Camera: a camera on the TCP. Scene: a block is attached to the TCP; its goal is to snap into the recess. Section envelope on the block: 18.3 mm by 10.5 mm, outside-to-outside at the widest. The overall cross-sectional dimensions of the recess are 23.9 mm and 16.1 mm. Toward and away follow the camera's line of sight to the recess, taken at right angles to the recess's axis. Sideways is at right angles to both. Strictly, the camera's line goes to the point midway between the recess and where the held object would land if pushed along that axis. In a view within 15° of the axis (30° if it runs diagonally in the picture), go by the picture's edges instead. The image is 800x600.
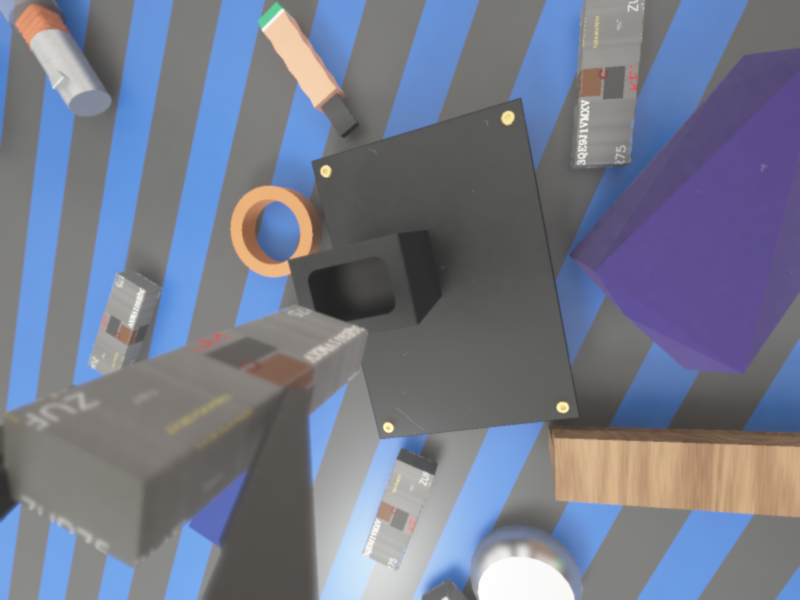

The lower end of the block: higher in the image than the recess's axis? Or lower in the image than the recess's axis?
lower

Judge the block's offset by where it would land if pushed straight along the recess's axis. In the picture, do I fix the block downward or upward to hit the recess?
Fix it upward in the picture.

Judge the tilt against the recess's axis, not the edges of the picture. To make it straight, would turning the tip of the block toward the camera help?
No

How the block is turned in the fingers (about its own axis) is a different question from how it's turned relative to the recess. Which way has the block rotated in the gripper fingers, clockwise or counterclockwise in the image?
Clockwise

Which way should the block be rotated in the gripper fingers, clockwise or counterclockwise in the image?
Counterclockwise

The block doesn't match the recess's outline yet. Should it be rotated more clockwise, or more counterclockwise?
It should be rotated more counterclockwise.

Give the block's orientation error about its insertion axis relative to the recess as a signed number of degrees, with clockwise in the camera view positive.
28°
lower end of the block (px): [325, 339]
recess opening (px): [350, 291]
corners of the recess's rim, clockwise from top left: [305, 272], [384, 254], [398, 312], [319, 327]
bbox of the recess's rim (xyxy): [305, 254, 398, 327]
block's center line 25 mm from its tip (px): [253, 381]
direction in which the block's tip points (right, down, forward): [0.31, -0.19, 0.93]
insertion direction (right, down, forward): [0.23, -0.18, 0.96]
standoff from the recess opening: 26.8 mm
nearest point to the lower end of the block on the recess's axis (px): [308, 311]
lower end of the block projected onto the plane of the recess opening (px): [363, 313]
